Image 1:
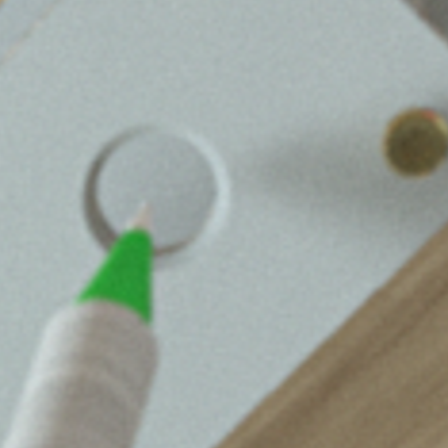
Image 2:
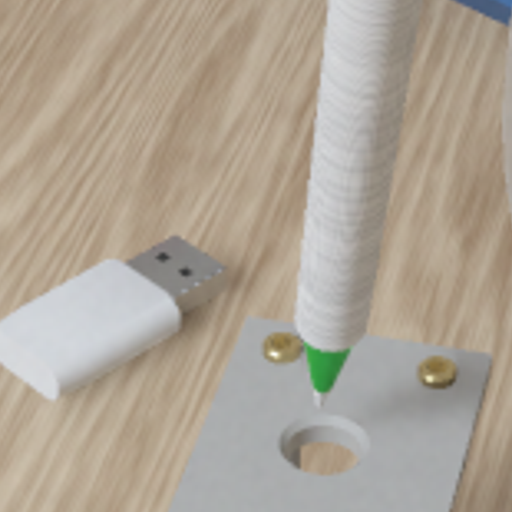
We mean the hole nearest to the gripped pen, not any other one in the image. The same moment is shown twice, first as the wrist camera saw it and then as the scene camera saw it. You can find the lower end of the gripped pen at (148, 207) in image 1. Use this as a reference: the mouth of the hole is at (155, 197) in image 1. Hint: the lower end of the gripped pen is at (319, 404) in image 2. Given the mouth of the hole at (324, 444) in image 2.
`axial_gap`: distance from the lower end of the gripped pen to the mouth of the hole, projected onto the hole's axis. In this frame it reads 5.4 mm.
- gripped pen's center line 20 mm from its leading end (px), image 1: (91, 380)
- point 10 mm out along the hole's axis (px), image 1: (150, 234)
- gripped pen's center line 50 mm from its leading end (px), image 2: (360, 111)
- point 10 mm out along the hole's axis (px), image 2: (326, 373)
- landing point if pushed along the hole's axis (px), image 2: (318, 441)
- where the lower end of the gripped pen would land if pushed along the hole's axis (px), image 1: (151, 188)

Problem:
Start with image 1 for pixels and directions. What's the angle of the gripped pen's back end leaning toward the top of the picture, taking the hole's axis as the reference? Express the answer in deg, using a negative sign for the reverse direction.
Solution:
-18

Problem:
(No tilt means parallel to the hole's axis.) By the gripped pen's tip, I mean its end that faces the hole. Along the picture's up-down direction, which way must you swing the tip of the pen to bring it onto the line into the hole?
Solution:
Downward

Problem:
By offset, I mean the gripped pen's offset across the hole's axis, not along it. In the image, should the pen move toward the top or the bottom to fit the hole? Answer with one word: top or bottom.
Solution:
bottom

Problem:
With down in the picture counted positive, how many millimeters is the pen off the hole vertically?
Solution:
-0.6 mm
